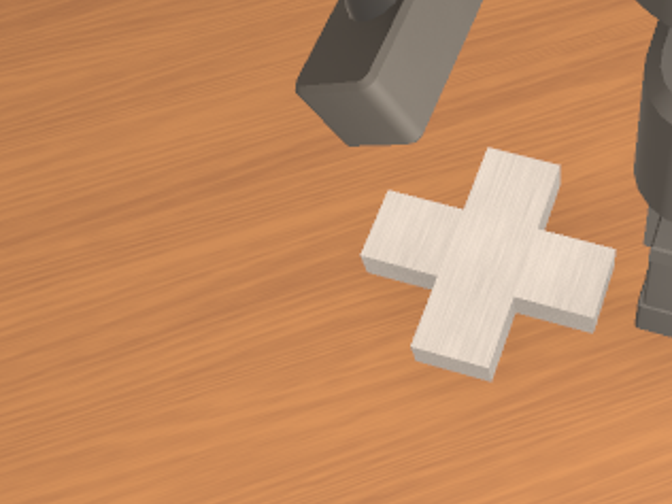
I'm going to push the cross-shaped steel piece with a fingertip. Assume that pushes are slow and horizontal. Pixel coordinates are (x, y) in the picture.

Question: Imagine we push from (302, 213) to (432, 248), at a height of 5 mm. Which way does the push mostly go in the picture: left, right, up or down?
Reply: right

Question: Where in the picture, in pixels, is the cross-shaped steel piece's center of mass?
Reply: (489, 261)

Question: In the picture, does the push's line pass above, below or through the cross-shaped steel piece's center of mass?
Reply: Through it

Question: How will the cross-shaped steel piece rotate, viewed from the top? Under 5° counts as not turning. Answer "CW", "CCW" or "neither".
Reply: neither
